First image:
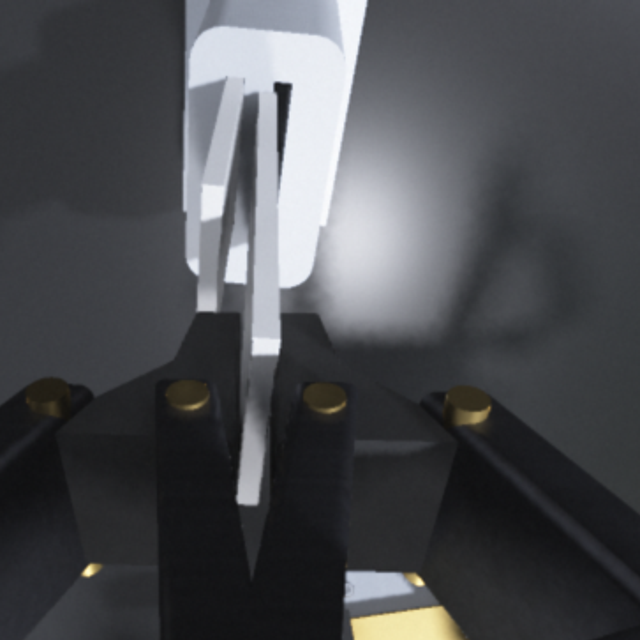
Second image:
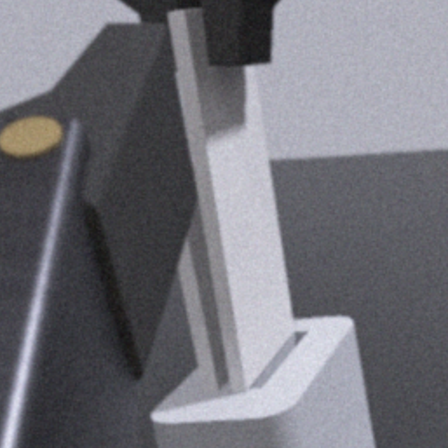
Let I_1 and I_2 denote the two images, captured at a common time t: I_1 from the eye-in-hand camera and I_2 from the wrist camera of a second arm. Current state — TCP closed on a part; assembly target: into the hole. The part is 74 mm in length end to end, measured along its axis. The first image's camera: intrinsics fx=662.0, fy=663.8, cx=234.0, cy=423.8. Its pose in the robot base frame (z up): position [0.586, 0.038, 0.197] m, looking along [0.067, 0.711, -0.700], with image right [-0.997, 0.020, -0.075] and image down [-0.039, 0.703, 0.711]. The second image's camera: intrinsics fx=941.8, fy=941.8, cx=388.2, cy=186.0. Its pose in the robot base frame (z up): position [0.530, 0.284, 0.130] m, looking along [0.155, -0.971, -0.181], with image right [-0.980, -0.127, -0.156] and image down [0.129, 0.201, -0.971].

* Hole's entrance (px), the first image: [274, 164]
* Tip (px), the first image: [260, 171]
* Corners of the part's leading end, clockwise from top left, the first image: [259, 91], [276, 92], [262, 239], [247, 238]
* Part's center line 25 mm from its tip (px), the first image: [259, 235]
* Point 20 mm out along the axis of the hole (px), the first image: [270, 211]
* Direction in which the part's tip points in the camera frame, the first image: [0.04, -0.72, 0.69]
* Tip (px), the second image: [265, 359]
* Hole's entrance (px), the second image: [279, 357]
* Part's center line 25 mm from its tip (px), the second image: [247, 247]
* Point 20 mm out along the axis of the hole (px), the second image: [262, 268]
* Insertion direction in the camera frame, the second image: [0.16, 0.97, 0.18]
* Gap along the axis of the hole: 0 mm
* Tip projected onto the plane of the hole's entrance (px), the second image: [265, 361]
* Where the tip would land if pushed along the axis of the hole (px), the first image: [260, 170]
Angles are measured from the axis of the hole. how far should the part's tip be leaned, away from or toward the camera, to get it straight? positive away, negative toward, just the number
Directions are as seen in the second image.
-2°
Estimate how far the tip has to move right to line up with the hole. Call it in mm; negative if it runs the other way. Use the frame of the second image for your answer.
3
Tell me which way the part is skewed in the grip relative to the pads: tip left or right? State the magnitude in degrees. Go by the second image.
0°
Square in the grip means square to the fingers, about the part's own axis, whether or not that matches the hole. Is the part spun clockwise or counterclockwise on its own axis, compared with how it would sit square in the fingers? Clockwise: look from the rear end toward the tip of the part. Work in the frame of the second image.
Clockwise
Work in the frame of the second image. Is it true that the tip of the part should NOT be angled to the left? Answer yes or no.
yes
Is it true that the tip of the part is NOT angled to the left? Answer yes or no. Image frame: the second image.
no
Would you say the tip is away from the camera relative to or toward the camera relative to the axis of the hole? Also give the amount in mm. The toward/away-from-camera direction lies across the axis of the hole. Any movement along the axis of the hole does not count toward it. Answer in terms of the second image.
0 mm
